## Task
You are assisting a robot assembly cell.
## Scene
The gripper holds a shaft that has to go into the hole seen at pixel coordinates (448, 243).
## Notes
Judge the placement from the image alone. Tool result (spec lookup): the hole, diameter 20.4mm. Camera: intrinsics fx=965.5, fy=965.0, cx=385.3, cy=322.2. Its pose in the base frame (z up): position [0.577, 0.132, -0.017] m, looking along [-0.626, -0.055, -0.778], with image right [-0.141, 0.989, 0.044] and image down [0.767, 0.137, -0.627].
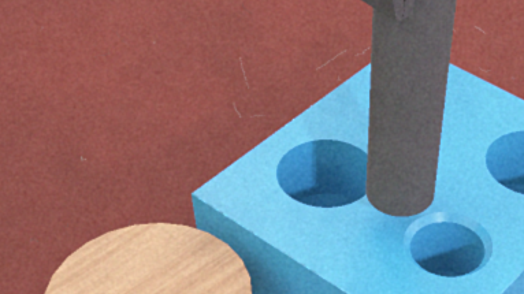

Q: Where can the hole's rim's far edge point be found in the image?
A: [450, 217]

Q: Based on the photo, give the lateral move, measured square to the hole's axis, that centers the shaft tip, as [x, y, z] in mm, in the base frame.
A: [8.1, 14.5, 0.0]

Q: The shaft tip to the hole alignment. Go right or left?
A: right

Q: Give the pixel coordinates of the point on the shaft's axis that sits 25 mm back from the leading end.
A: [405, 118]

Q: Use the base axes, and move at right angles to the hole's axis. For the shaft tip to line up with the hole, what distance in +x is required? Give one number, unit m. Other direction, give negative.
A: +0.008

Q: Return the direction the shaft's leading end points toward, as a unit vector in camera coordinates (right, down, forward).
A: [-0.04, 0.63, 0.78]

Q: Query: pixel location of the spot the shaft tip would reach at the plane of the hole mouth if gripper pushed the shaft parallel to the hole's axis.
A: [398, 215]

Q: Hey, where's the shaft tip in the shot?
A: [400, 192]

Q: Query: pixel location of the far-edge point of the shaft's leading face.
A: [403, 169]

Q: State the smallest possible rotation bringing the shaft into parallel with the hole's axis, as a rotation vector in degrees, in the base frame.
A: [0, 0, 0]

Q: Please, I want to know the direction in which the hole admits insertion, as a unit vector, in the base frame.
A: [0.00, 0.00, -1.00]

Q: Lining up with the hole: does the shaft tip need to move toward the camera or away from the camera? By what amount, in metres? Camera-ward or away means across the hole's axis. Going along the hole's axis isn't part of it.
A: toward, 0.009 m

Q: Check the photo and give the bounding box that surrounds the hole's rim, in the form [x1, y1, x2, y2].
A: [410, 216, 485, 271]

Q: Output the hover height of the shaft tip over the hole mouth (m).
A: 0.009 m

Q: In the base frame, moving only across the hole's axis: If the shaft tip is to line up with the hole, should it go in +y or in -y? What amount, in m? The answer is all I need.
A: +y, 0.015 m
